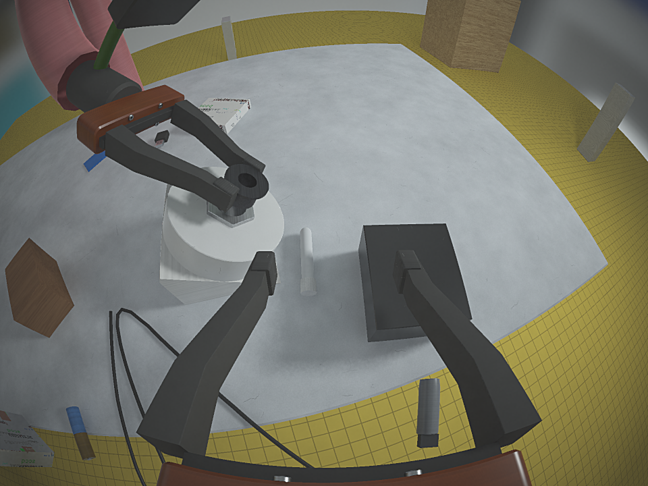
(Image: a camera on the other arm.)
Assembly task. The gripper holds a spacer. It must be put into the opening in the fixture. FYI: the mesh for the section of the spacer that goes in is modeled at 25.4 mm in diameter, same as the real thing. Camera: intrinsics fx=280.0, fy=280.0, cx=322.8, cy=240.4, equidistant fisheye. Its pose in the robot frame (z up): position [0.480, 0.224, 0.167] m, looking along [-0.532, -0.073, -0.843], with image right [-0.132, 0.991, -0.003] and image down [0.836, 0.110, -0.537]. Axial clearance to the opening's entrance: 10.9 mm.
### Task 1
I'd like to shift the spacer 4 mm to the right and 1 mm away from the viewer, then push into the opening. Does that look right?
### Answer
No. That move goes the wrong way. Shift the spacer 4 mm to the left and 1 mm away from the viewer. Then push it straight in.

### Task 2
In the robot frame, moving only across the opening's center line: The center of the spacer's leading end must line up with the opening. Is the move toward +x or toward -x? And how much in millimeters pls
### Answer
1 mm -x

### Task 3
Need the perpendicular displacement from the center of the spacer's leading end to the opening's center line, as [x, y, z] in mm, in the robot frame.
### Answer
[-0.6, -3.5, 1.8]

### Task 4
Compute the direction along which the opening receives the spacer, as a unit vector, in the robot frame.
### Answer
[0.21, -0.48, -0.85]
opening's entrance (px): (231, 203)
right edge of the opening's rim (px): (246, 209)
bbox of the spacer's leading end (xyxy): [223, 184, 255, 209]
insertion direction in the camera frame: [-0.50, 0.58, 0.64]
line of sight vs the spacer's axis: 47.1 degrees
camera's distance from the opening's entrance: 22.4 cm
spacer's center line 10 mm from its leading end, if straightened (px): (243, 186)
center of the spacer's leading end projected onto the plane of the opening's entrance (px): (235, 205)
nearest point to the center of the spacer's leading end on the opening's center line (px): (235, 193)
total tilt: 1.7 degrees
